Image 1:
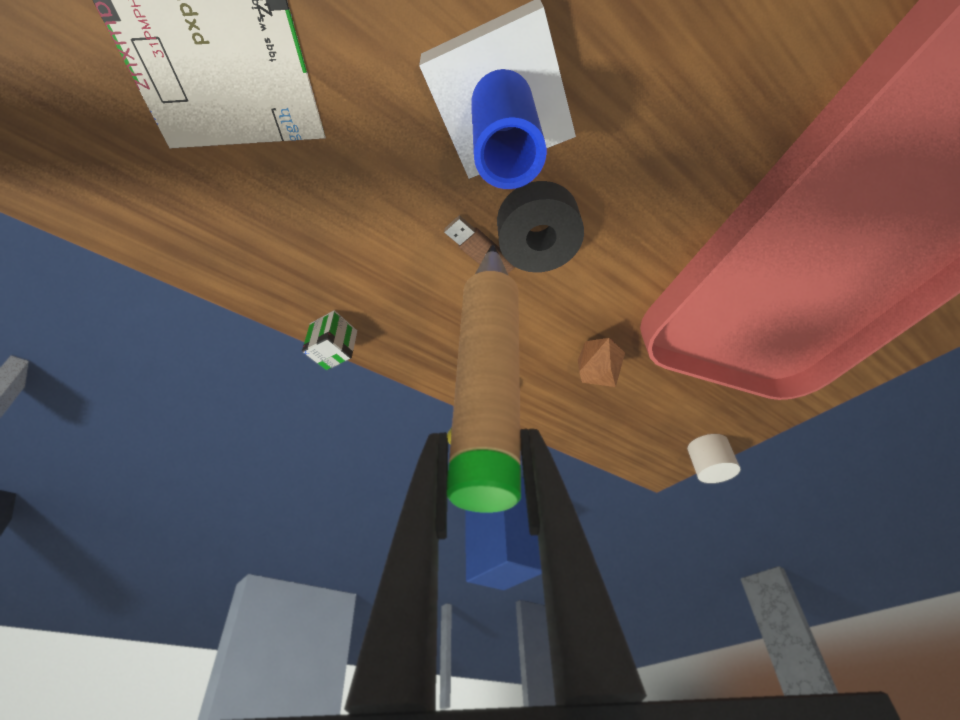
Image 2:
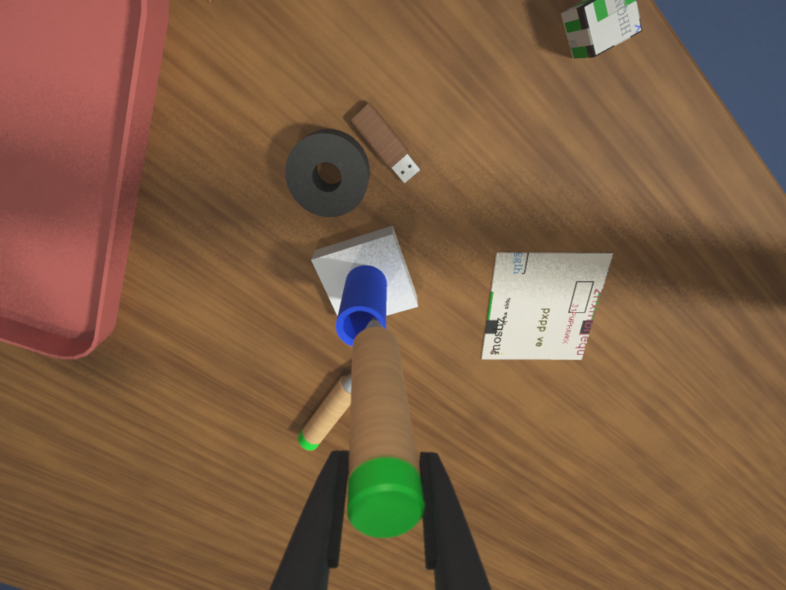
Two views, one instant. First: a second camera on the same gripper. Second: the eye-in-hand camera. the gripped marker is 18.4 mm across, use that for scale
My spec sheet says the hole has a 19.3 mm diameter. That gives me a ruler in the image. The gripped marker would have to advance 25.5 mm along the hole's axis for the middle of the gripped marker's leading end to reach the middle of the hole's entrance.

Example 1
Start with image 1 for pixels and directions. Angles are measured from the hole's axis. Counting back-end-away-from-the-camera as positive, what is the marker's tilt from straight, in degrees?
3.8 degrees
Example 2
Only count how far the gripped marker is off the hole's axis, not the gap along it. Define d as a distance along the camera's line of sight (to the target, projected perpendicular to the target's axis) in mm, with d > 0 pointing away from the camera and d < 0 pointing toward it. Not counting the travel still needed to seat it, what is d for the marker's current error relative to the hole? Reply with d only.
21.0
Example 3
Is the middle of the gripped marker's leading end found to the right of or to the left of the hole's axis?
left
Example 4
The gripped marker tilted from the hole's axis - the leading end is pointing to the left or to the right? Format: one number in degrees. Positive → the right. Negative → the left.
4.6
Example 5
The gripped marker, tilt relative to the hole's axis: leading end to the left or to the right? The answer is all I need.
right
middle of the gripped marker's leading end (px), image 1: (492, 247)
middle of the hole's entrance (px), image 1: (510, 155)
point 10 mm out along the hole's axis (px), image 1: (512, 168)
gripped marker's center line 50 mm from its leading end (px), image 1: (488, 353)
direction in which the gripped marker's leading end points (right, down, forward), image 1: [0.04, -0.79, 0.62]
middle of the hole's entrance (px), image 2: (360, 327)
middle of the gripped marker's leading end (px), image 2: (373, 319)
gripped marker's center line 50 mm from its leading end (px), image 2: (378, 390)
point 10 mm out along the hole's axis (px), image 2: (359, 338)
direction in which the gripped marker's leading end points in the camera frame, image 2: [-0.07, -0.42, 0.90]
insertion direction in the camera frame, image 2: [0.00, -0.49, 0.87]
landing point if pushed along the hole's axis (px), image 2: (375, 291)
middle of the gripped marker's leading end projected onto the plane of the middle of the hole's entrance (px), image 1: (489, 209)
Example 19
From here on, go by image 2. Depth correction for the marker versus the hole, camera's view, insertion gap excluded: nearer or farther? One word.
farther
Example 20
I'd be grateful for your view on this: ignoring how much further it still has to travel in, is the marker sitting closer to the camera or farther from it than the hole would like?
closer
